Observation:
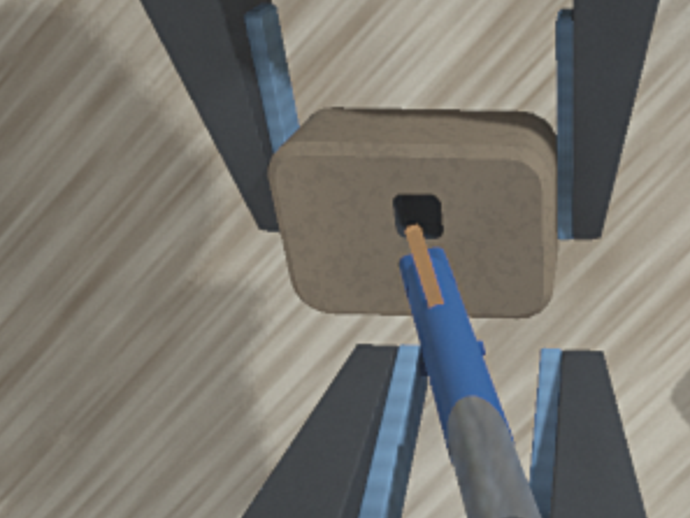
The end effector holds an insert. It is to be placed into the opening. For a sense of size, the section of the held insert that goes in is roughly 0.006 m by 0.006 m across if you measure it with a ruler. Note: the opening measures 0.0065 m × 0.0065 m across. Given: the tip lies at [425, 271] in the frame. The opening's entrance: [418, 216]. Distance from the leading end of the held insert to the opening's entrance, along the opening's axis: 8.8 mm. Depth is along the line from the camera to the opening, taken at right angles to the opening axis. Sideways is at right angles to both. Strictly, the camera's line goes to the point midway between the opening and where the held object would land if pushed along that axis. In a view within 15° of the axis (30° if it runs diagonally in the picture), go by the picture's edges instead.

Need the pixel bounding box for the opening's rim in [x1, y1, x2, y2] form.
[391, 193, 444, 239]
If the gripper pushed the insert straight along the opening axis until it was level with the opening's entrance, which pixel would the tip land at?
[437, 241]
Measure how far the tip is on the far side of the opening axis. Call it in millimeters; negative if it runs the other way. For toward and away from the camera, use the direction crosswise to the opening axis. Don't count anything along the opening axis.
2.2
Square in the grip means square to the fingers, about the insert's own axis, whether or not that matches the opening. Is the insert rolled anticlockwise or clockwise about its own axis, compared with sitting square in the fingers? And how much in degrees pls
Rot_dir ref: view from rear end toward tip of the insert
10° anticlockwise
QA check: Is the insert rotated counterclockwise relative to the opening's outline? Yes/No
Yes
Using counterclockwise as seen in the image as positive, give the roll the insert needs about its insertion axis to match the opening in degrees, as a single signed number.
-10
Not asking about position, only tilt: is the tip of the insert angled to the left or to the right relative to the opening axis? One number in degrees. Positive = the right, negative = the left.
-16
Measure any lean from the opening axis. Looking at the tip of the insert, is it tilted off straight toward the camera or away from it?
Away
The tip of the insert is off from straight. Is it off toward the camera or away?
away
